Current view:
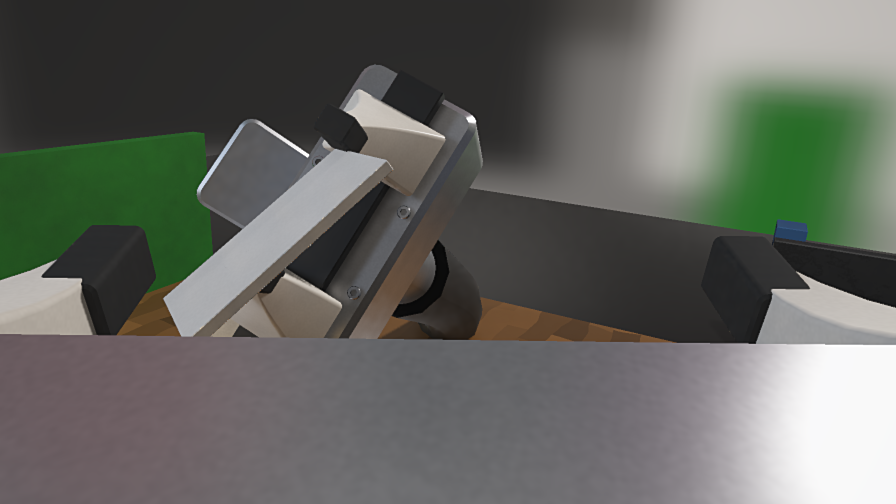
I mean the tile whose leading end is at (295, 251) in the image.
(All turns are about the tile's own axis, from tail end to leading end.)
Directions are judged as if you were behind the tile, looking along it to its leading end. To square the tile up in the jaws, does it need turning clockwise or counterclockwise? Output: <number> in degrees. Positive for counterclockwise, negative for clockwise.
-17
